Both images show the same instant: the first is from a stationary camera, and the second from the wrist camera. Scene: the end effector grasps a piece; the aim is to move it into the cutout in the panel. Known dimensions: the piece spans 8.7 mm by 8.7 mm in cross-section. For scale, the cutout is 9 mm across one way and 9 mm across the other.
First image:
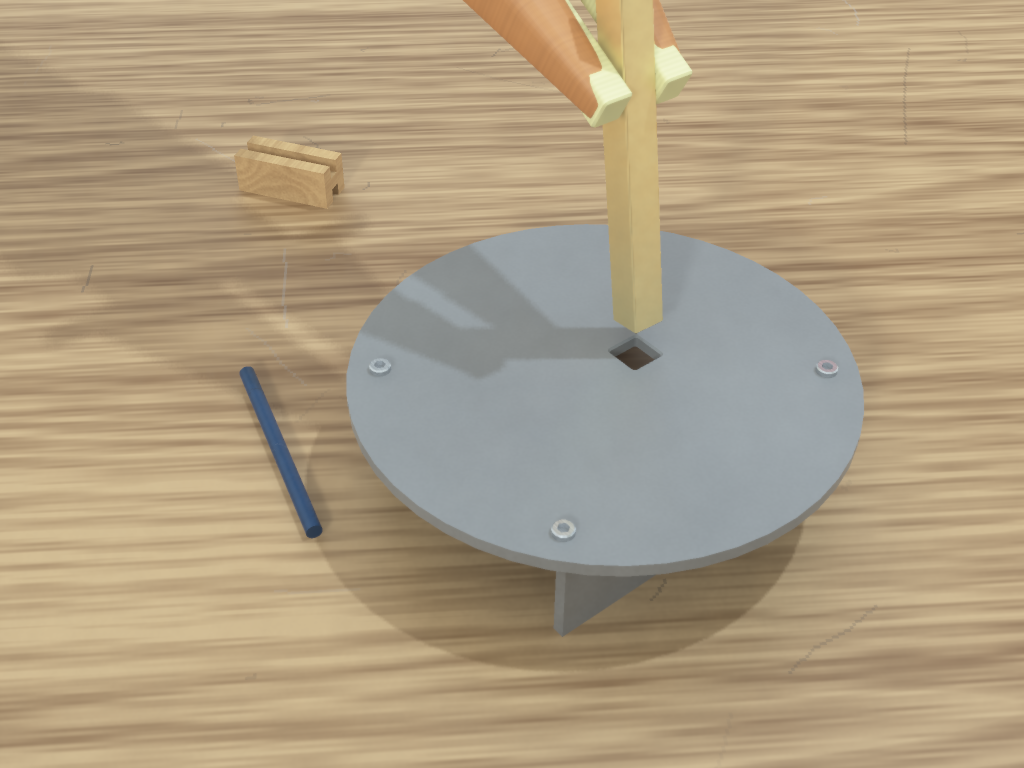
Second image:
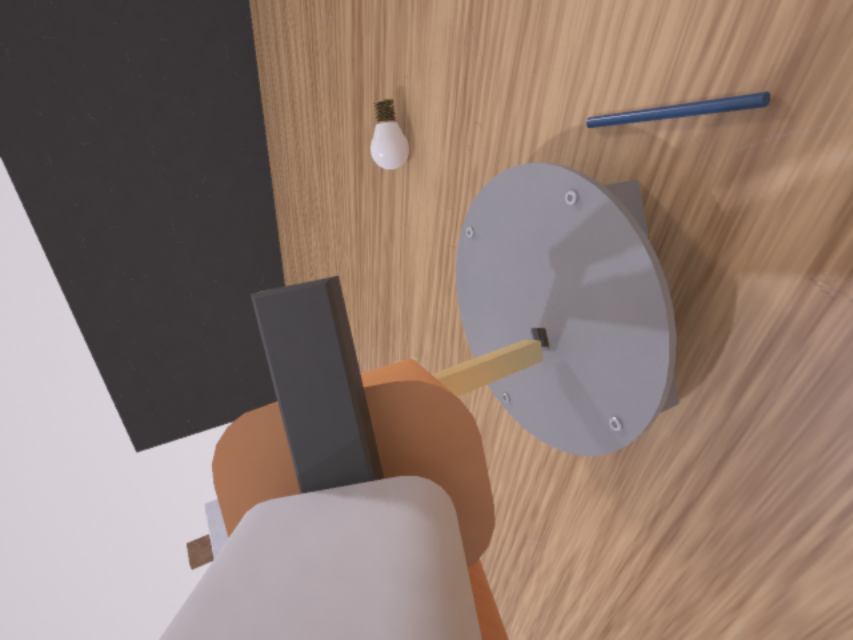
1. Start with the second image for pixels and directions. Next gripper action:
Tilt the piece's back end 8° farther from the camera, pivoting on its tip. Twist it 3° counterclockwise, as seen from its back end. Move the piece 3.7 mm up in the image and 2.1 mm farther from the camera. Then push it straight in.
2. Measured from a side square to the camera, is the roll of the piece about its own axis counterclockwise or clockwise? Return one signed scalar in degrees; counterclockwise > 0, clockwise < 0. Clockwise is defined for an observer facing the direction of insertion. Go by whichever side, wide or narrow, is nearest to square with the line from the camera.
-20
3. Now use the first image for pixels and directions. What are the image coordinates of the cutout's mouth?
(635, 352)
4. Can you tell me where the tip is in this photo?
(638, 320)
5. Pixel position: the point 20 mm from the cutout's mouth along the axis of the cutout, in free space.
(641, 285)
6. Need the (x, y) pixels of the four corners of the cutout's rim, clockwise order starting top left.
(608, 350), (636, 335), (662, 354), (634, 369)
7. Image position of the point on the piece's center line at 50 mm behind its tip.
(629, 126)
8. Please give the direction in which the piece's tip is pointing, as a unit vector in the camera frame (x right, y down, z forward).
[0.09, 0.81, 0.57]
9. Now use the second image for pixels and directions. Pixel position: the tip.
(534, 350)
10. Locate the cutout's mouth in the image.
(539, 338)
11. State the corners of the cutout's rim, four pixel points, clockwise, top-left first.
(530, 328), (544, 328), (549, 349), (534, 348)
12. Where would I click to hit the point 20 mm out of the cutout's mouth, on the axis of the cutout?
(501, 351)
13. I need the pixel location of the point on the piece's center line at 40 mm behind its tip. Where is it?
(460, 379)
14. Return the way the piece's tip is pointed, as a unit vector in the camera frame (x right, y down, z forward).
[0.80, -0.22, 0.55]
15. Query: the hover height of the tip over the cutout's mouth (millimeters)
6.2 mm
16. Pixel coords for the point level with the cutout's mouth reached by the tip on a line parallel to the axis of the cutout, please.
(546, 346)
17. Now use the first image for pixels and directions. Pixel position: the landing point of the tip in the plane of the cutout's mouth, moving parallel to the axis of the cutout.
(636, 340)
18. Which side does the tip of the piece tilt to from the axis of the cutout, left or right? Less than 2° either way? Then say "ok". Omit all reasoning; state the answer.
Right
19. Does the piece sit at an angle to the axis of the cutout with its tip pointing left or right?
Right
